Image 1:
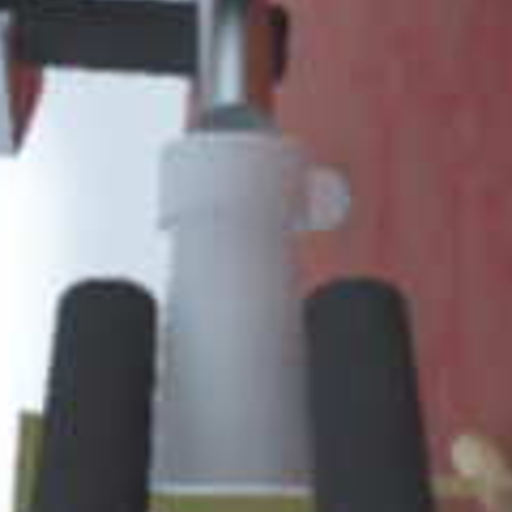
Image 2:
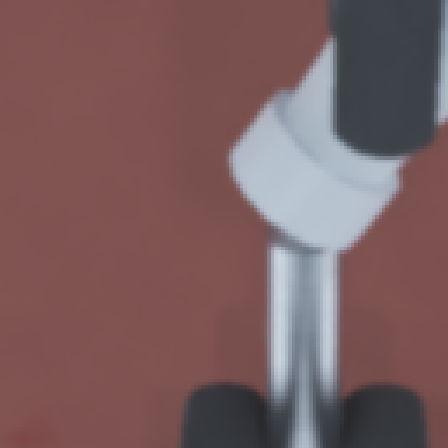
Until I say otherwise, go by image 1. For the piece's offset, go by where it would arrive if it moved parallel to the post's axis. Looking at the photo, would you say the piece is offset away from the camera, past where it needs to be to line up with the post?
No
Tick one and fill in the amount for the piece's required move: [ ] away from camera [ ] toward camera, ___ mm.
Away from camera, 1.4 mm
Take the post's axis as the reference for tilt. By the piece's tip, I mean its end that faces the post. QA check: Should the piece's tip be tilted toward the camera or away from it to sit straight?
The tip should be tilted 34° away from the camera.
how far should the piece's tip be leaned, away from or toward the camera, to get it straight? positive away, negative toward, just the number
+34°
